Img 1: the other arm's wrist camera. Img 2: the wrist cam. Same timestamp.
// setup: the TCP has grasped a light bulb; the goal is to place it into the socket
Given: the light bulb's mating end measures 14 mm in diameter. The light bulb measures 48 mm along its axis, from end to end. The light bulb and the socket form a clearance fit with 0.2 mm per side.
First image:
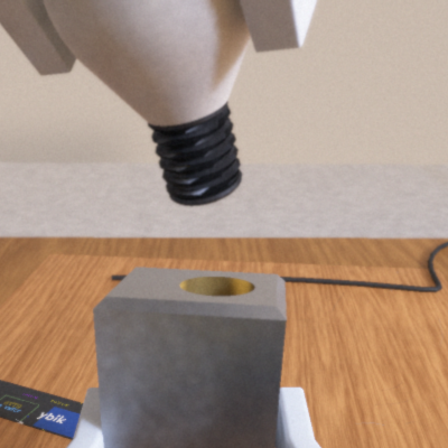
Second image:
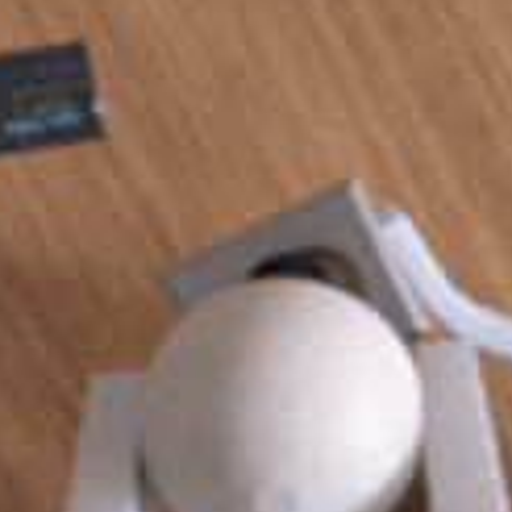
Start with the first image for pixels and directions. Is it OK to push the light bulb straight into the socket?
Not yet. Swing the light bulb's rear end 14° to the right and 21° away from the viewer, pivoting on its leading end. Shift the light bulb 2.7 mm to the right and 1.3 mm toward the viewer. Then slide it straight in.
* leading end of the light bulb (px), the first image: (205, 187)
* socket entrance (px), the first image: (217, 285)
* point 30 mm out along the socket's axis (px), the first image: (223, 108)
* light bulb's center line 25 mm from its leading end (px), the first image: (167, 26)
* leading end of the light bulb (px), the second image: (292, 296)
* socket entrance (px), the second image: (316, 294)
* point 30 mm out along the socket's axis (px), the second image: (314, 294)
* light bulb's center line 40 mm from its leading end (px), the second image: (279, 457)
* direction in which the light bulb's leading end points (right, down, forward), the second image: [0.00, -0.47, 0.88]
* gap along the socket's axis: 17.5 mm
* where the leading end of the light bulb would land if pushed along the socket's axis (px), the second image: (296, 296)
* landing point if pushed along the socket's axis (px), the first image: (203, 283)
